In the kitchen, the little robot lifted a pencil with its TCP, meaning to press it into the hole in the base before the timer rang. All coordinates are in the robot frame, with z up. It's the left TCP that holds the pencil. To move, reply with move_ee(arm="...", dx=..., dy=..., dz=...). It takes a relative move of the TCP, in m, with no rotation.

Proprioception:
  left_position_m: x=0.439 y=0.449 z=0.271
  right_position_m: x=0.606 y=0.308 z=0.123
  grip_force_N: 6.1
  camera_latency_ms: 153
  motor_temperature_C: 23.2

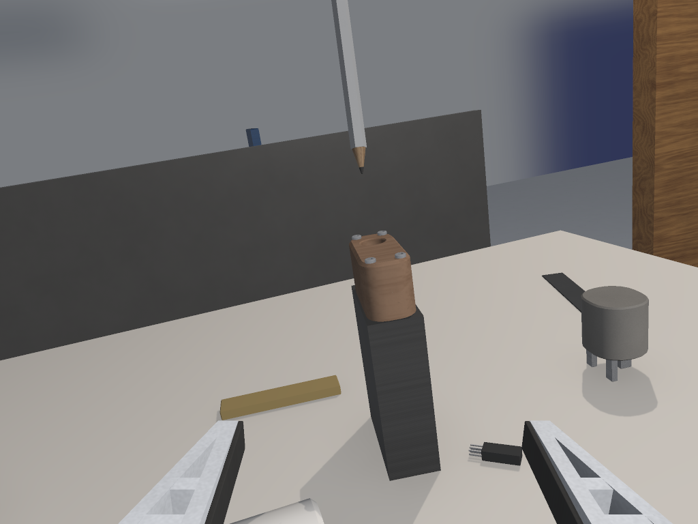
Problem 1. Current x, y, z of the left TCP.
x=0.439 y=0.449 z=0.271
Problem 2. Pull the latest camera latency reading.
153 ms
